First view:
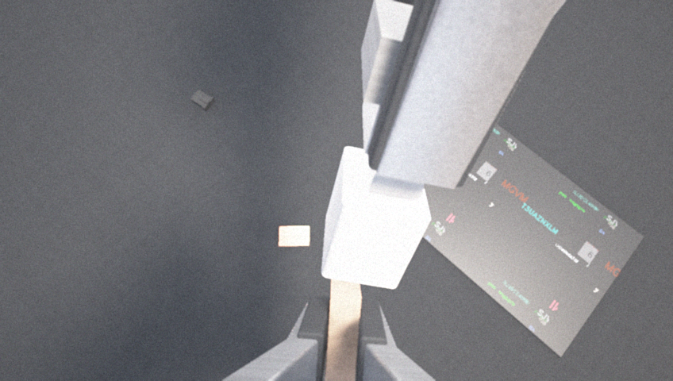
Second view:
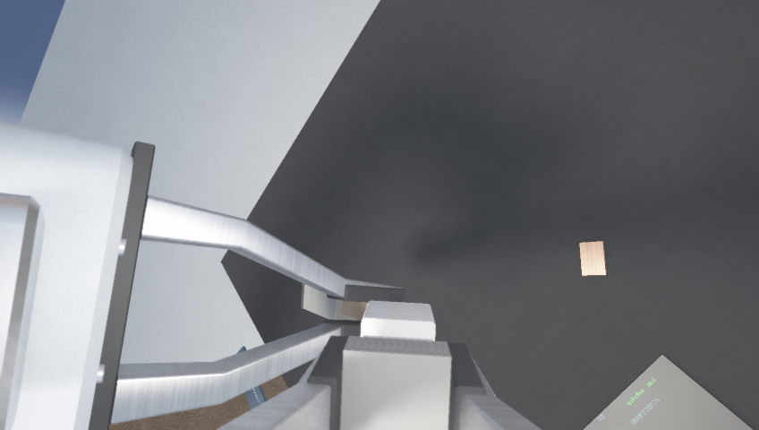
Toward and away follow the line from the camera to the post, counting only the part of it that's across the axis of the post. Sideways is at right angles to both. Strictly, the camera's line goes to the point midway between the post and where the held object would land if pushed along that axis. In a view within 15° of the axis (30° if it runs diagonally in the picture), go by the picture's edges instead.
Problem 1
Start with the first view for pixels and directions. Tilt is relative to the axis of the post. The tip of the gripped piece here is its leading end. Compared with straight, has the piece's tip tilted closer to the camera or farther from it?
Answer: Farther from the camera.

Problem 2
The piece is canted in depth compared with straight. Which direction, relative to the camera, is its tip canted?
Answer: Away from the camera

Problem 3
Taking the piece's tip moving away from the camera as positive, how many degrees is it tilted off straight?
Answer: 26°

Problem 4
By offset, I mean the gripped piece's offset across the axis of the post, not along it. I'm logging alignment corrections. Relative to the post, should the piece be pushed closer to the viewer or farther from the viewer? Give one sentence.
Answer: It should be pushed farther from the viewer.

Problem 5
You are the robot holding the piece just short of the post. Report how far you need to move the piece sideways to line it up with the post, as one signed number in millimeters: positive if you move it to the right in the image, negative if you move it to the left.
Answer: -3.0 mm

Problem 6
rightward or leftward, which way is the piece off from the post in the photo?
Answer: rightward

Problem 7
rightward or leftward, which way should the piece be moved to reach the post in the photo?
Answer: leftward

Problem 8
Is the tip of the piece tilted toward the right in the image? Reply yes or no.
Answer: no

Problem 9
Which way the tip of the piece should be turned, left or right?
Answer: It should be turned to the right.
